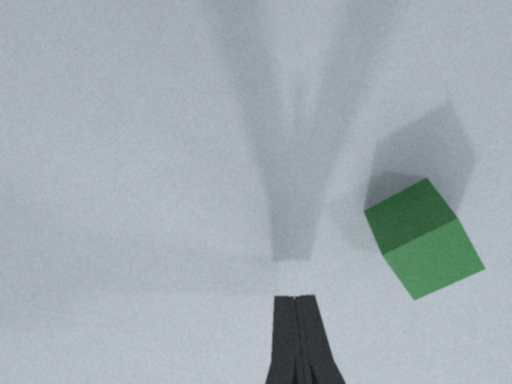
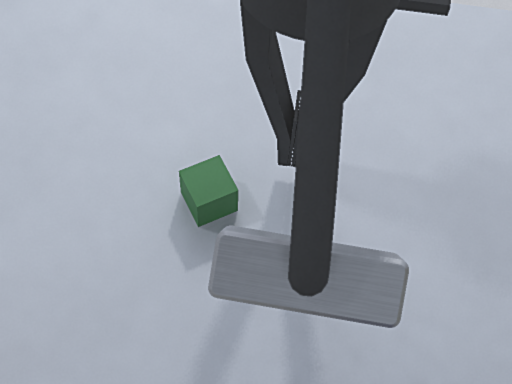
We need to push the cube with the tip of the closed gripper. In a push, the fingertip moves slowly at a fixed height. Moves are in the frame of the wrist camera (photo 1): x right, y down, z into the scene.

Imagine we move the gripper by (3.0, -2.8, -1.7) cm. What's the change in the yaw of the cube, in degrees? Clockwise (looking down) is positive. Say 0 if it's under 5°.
34

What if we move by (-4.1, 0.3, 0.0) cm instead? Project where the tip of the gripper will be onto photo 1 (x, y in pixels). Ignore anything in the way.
(176, 323)

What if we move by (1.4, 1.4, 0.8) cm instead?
(330, 345)

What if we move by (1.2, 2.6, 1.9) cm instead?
(319, 365)
